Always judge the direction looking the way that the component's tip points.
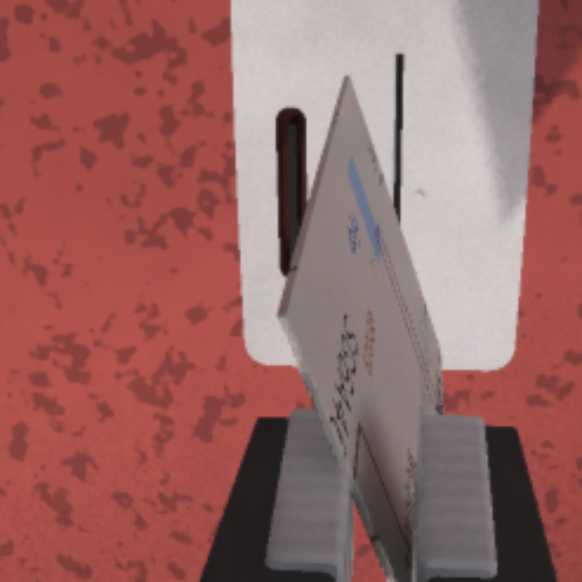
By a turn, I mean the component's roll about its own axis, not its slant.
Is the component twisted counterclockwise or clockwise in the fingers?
counterclockwise
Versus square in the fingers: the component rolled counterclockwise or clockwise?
counterclockwise
